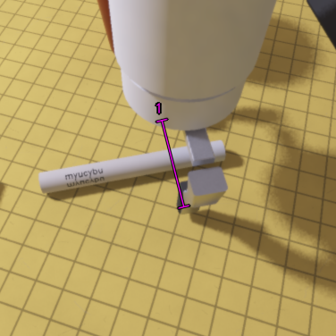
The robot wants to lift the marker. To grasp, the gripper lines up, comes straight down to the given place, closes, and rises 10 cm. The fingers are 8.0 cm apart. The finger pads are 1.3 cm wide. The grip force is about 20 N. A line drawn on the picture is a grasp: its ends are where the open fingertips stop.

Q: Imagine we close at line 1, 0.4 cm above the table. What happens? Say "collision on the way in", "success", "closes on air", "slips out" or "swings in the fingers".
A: success
